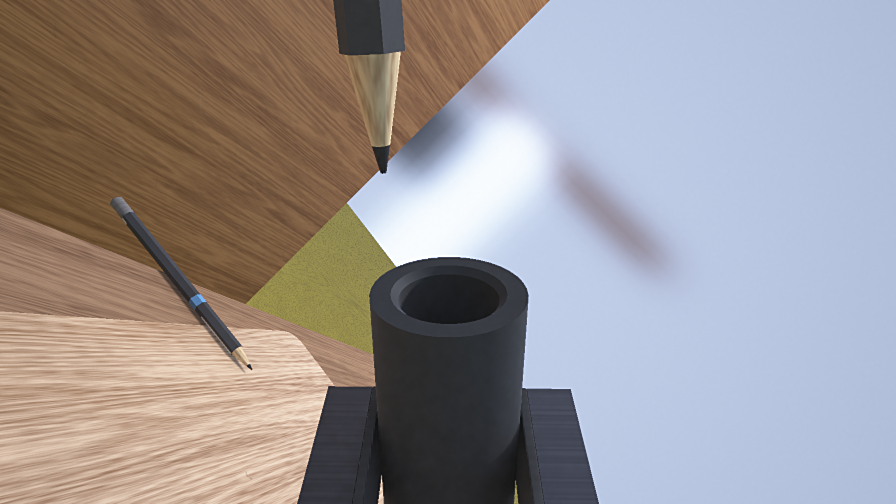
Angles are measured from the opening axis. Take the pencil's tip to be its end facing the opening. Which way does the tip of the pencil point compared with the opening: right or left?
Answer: Right
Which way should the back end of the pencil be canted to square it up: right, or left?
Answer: It should be canted right.
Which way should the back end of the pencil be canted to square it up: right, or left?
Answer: It should be canted right.
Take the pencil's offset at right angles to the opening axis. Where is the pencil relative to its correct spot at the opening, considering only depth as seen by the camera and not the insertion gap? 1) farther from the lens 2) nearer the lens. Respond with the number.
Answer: 1
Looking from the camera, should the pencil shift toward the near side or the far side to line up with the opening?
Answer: Near side
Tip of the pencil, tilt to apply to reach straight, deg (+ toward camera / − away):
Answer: -2°
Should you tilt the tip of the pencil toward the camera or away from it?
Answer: away
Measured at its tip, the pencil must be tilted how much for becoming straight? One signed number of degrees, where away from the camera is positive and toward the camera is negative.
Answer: +2°
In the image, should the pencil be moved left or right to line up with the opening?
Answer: Right
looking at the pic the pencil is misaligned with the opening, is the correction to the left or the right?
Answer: to the right
